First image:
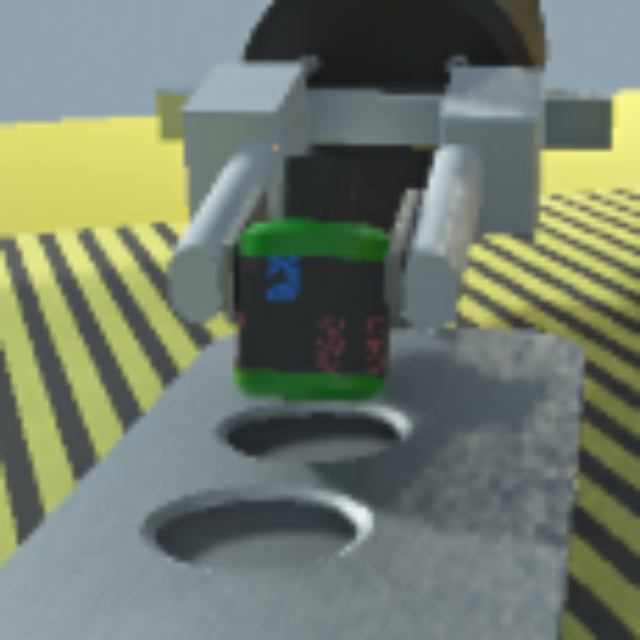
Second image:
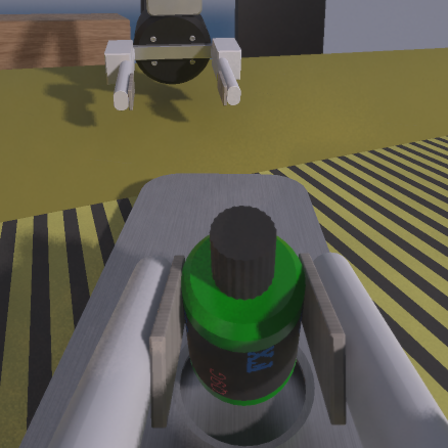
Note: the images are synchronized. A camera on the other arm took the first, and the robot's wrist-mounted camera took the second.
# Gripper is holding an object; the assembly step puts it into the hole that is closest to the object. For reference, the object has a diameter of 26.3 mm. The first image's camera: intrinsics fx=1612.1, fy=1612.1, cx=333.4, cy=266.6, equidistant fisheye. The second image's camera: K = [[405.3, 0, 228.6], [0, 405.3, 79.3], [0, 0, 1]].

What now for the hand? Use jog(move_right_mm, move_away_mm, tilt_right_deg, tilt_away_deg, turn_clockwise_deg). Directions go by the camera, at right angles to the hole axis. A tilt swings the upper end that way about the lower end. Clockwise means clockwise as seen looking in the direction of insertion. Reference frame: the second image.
jog(0.1, -2.4, 0, 18, 0)
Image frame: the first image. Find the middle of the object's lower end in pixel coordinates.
[309, 400]
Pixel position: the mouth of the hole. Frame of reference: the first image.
[313, 429]
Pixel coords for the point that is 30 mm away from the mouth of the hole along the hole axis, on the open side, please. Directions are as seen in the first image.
[307, 261]
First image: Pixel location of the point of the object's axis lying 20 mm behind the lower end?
[315, 284]
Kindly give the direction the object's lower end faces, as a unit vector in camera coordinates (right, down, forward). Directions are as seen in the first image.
[-0.05, 1.00, -0.09]
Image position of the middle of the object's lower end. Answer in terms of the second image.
[242, 346]
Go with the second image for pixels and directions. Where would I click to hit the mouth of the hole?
[242, 375]
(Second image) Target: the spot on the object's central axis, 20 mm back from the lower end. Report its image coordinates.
[242, 297]
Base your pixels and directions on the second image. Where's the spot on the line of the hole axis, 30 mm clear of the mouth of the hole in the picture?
[244, 266]
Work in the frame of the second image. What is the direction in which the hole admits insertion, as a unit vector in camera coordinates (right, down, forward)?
[-0.01, 0.98, 0.21]
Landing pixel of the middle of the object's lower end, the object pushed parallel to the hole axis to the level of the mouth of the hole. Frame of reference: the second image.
[242, 366]
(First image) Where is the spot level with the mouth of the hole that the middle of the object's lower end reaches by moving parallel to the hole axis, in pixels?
[310, 433]
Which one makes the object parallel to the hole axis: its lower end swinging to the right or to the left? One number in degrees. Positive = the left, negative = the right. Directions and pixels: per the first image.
-5
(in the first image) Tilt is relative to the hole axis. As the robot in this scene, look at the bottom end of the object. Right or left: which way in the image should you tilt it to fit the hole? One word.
right
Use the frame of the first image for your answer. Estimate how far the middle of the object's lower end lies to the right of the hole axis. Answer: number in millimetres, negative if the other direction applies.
0
